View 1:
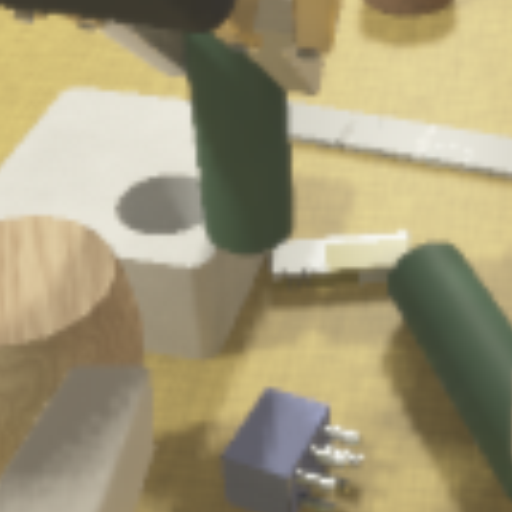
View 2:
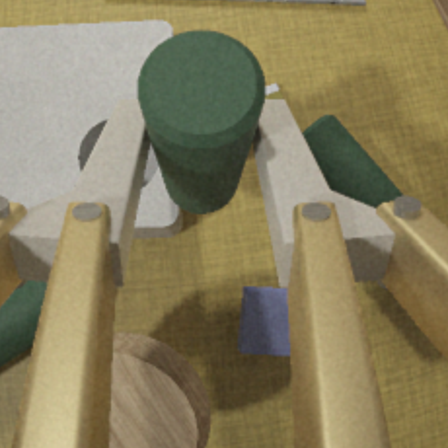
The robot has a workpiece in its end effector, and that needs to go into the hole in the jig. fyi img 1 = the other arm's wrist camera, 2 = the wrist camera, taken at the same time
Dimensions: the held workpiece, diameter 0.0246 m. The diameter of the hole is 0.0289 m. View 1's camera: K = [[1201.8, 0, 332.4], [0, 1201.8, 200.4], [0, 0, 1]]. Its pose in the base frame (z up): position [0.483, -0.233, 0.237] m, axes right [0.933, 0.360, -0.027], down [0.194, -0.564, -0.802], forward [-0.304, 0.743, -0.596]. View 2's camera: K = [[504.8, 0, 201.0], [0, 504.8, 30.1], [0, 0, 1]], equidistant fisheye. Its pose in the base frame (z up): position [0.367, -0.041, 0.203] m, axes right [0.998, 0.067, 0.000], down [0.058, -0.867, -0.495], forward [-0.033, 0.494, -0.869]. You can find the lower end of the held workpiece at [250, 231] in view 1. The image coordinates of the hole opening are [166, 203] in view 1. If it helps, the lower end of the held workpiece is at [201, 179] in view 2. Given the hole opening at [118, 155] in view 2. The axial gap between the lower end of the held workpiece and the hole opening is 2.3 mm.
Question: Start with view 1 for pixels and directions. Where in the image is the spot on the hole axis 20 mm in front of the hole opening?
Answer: [158, 145]
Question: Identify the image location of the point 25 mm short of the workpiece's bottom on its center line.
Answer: [243, 155]
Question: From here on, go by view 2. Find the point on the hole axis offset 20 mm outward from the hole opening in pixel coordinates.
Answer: [108, 138]
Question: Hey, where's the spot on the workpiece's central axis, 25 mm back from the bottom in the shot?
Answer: [201, 160]
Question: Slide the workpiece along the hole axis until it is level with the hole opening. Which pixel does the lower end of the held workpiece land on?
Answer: [201, 180]
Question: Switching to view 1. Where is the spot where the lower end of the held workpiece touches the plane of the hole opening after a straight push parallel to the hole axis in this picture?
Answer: [251, 238]
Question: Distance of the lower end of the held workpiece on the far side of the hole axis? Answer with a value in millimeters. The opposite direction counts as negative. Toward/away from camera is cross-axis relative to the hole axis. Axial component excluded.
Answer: -20.2
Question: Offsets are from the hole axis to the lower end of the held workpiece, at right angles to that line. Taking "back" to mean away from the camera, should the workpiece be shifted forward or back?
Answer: back
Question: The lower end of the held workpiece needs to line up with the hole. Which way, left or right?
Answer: left
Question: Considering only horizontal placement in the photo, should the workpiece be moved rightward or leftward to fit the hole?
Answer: It should be moved leftward.
